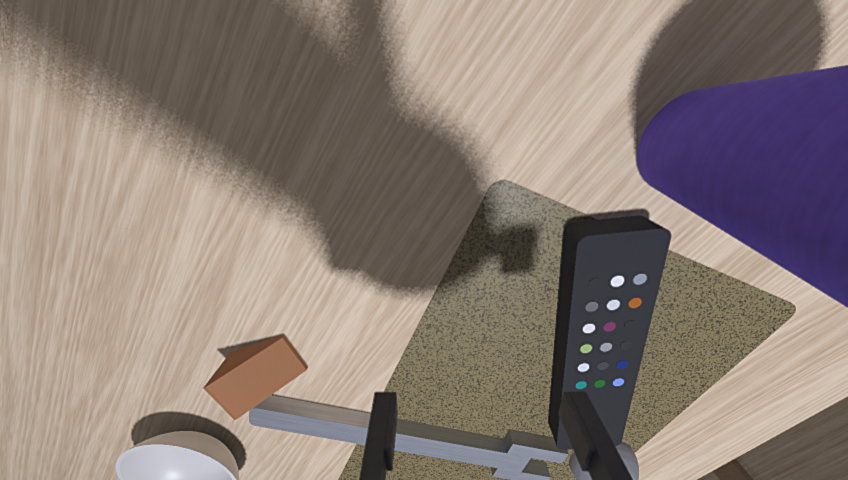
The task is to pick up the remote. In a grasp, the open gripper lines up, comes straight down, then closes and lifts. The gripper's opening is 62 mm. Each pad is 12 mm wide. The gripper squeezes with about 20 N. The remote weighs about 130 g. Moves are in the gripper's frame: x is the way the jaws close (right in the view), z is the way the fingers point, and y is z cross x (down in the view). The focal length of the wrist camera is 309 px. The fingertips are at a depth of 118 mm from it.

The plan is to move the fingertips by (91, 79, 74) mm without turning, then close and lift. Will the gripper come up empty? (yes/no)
no

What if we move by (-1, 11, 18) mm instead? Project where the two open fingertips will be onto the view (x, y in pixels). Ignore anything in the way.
(399, 383) and (538, 383)

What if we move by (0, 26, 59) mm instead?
(408, 341) and (513, 341)
